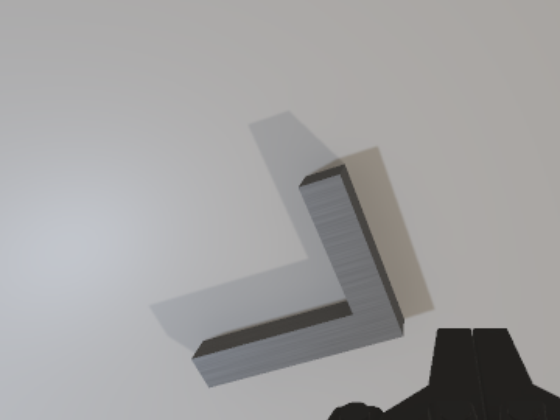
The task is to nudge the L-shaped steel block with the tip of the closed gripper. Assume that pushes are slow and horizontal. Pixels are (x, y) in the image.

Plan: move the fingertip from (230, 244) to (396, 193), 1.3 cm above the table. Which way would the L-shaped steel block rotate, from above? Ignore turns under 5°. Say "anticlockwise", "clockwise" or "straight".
clockwise
